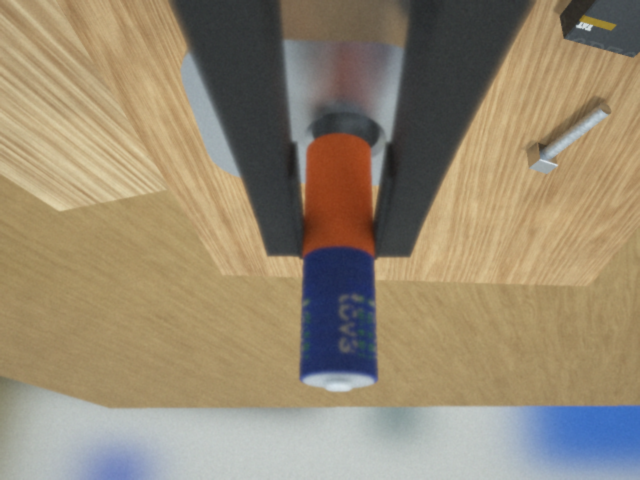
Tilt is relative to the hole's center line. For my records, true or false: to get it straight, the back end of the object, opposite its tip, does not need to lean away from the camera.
True
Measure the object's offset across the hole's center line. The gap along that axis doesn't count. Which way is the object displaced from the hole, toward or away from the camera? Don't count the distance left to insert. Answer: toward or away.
toward
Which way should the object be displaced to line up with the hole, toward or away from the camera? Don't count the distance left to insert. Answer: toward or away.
away
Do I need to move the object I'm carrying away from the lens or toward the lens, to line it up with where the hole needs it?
I need to move it away from the lens.
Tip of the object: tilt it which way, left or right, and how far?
3.5° to the right
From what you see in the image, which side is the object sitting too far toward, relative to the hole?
The left
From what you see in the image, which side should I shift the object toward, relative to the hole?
The right
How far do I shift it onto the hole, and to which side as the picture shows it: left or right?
1.3 mm to the right
